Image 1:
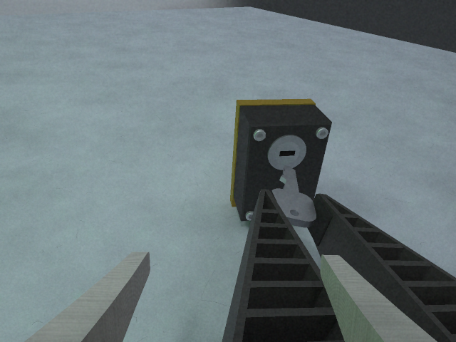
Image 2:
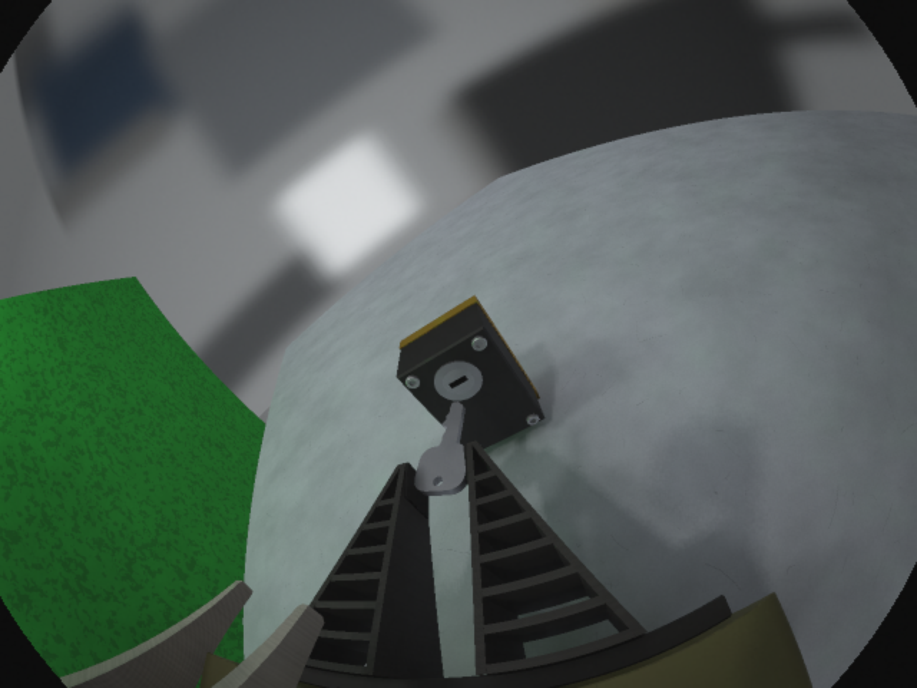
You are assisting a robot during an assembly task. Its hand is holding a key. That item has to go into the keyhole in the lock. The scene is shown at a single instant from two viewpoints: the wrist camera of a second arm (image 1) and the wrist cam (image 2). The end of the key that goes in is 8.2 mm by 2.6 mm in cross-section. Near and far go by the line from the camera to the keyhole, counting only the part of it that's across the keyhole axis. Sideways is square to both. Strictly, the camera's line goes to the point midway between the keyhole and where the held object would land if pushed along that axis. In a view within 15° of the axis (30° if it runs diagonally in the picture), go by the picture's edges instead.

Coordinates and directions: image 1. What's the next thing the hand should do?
Tilt the key's tail end 11 degrees to the right and 8 degrees away from the viewer, pivoting on its tip. Twist it 9 degrees anticlockwise, as seen from its tail end. Move the key 4 mm to the right. Then guide it straight in.
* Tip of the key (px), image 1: (286,167)
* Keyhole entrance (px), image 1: (287,153)
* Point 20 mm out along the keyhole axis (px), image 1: (299,173)
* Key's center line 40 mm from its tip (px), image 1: (293,217)
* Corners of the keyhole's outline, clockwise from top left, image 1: (279,151), (295,150), (294,155), (279,156)
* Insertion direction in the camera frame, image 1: [-0.17, -0.54, 0.82]
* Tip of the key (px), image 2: (456,404)
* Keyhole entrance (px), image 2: (458,382)
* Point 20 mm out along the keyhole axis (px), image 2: (461,411)
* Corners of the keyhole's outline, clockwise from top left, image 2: (448,384), (464,375), (468,379), (452,388)
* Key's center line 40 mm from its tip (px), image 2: (439,485)
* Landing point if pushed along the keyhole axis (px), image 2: (454,389)
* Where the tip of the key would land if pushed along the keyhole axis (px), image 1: (280,157)

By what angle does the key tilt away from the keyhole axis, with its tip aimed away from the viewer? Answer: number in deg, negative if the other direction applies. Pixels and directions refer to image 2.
-6

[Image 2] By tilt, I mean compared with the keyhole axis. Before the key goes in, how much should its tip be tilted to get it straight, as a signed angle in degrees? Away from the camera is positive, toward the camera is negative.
+6°
